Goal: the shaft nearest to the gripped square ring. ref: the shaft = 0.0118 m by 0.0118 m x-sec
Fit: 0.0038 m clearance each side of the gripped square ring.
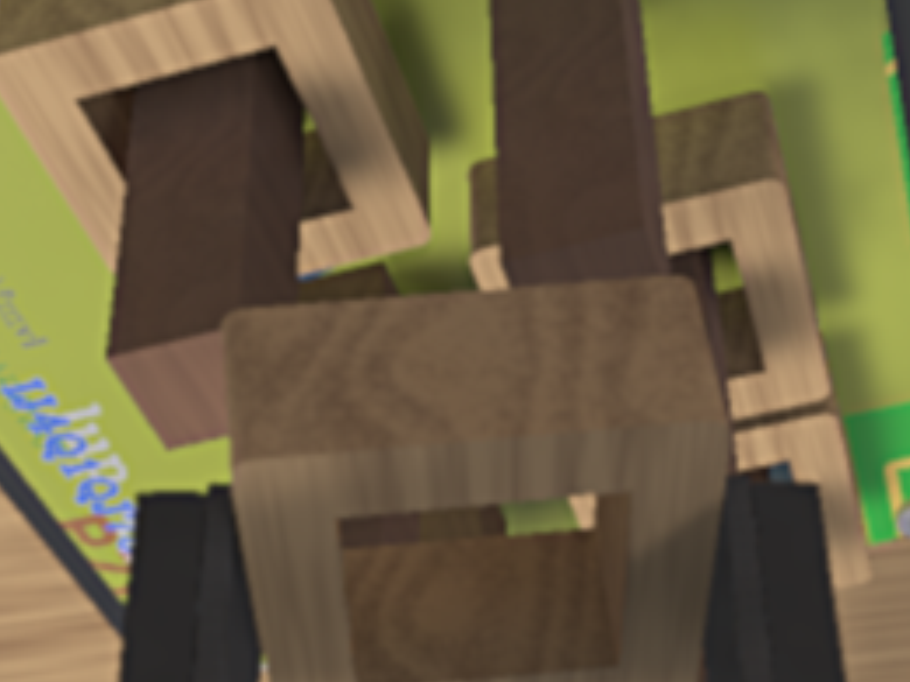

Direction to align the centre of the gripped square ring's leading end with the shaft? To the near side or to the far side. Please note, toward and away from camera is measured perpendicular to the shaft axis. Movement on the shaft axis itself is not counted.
far side
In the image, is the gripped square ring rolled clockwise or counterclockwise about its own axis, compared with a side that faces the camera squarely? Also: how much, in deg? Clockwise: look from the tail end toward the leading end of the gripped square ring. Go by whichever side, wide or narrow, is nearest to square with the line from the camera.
clockwise, 4 degrees
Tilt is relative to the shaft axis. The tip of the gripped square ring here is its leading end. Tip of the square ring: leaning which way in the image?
Left
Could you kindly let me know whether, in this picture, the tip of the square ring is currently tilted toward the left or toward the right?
The tip is tilted toward the left.
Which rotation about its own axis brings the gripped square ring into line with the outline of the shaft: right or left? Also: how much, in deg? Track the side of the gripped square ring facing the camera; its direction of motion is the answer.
left, 17 degrees
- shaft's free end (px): (590, 299)
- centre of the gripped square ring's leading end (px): (465, 452)
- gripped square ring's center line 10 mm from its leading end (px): (481, 558)
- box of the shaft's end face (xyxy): [498, 228, 677, 365]
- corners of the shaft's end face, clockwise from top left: (498, 263), (644, 228), (677, 333), (540, 365)
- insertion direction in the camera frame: [-0.05, -0.84, 0.54]
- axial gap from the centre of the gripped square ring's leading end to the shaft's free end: 20 mm
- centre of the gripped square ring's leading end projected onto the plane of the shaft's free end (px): (460, 257)
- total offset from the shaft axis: 11 mm
